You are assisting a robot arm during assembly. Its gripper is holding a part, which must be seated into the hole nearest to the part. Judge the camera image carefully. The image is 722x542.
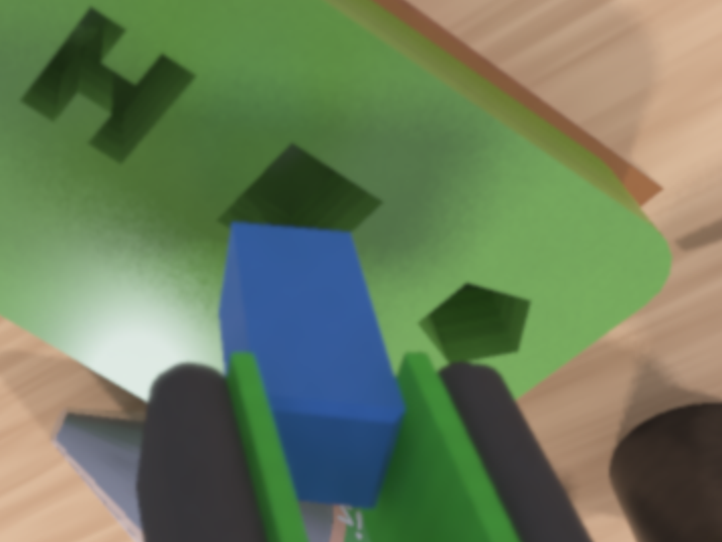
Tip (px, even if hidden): (281, 268)
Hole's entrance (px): (298, 211)
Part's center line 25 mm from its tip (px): (315, 444)
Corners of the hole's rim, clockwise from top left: (291, 141), (384, 202), (304, 276), (216, 220)
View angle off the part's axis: 37.6°
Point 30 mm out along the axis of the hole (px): (343, 397)
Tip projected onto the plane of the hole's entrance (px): (270, 215)
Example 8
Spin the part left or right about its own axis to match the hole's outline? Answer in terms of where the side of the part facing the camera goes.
Right
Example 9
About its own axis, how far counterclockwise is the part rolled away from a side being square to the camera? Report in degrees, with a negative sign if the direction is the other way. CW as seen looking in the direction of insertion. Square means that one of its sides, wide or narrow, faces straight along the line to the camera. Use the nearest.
-17.2
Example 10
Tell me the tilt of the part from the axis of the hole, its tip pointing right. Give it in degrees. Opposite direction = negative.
0.1
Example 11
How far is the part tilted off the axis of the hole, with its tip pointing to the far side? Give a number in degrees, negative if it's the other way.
0.1
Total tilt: 0.2°
